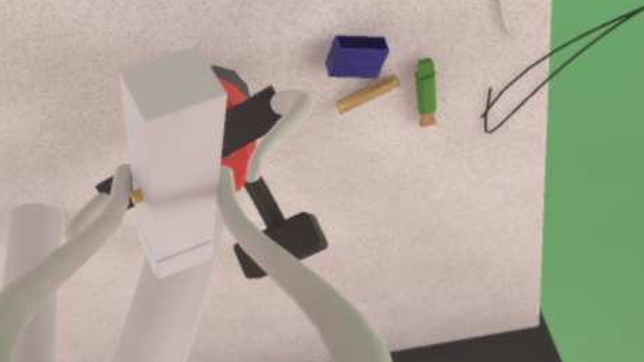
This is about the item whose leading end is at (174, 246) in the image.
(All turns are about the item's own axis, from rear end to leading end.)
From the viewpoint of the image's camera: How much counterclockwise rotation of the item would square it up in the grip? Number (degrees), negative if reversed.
-24
